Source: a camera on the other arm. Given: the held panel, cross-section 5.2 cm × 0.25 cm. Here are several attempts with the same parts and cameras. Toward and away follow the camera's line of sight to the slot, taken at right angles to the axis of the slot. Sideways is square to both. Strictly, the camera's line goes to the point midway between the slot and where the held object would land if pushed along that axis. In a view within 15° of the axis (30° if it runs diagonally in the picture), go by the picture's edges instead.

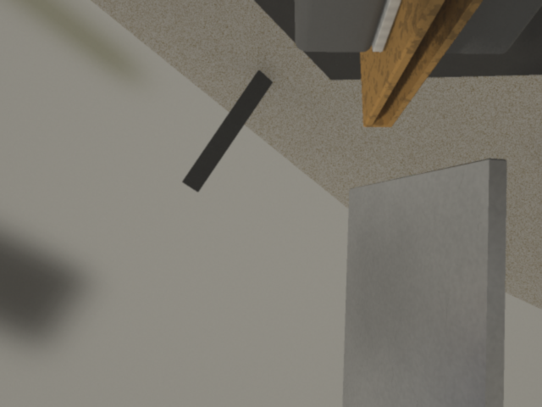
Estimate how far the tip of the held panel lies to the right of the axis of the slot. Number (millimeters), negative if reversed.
-4.1

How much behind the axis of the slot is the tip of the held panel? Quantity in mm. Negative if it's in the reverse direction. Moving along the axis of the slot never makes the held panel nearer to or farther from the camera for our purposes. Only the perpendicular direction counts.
+16.4

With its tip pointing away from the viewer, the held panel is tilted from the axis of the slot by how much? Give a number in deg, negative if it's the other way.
-6.9

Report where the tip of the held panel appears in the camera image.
(402, 178)

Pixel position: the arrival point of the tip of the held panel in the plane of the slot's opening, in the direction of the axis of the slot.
(397, 106)

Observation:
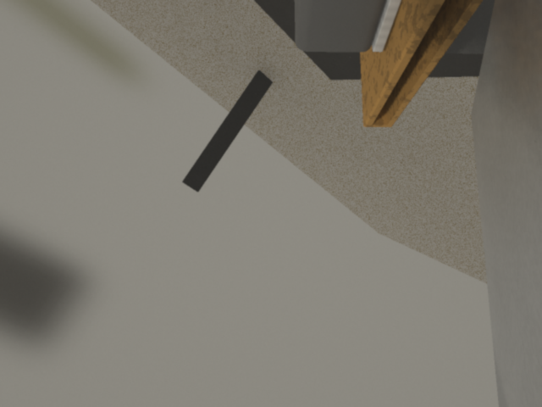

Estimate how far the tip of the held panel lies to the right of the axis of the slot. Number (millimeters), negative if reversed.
+10.0

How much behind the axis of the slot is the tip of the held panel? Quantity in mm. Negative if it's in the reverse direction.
-12.1

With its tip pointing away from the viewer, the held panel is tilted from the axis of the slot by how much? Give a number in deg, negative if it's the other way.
0.0

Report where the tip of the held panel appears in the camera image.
(500, 28)

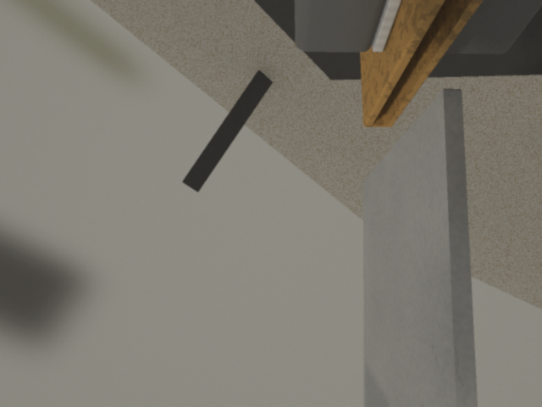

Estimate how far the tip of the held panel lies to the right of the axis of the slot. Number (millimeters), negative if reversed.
-4.7

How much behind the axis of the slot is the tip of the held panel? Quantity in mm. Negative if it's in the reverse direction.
+18.4

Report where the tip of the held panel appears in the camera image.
(396, 148)

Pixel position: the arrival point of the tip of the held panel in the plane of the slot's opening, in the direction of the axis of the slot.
(394, 111)

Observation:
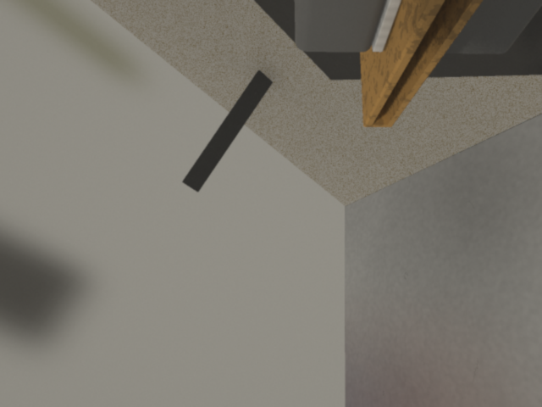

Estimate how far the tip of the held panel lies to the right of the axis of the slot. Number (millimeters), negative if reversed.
+3.4

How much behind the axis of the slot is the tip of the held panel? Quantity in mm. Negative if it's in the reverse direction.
+1.8

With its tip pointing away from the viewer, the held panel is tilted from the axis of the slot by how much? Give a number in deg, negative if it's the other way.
+9.2

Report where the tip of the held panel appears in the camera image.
(451, 160)

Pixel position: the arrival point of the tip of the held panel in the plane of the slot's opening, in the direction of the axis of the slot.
(443, 63)

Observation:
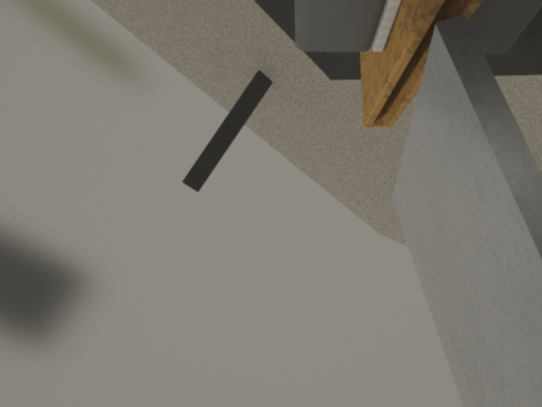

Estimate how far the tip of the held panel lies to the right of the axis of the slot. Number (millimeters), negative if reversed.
-1.8

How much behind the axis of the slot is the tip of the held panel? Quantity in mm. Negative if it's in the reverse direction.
-1.6

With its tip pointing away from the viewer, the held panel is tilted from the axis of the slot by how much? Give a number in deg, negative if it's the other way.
+3.9

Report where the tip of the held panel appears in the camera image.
(412, 143)

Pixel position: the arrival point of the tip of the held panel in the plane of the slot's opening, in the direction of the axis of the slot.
(407, 58)

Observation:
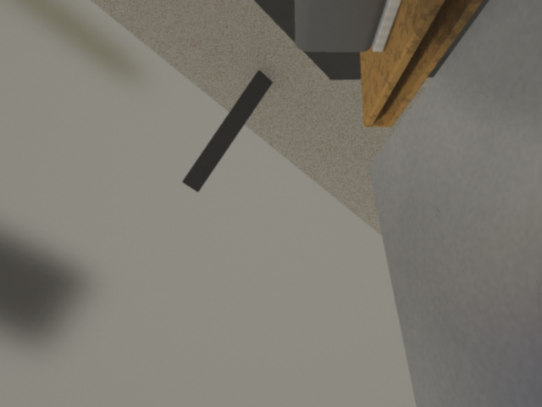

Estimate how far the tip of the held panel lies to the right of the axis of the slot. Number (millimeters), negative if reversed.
+4.4

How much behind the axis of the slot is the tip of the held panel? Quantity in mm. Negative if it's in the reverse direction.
-12.1

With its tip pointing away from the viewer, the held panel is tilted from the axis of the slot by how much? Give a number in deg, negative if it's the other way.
+10.7

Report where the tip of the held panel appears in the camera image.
(454, 59)

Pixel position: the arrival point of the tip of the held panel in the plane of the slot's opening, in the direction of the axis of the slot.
(450, 7)

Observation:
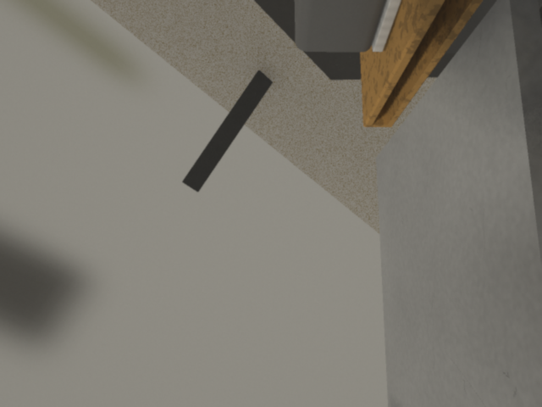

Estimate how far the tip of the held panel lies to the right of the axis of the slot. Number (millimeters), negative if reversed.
0.0

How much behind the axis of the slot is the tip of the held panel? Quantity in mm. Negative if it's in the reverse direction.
0.0

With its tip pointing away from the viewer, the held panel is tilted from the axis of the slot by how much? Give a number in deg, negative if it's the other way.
0.0

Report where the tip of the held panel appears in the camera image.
(422, 105)

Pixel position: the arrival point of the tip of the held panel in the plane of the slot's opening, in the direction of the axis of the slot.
(419, 61)
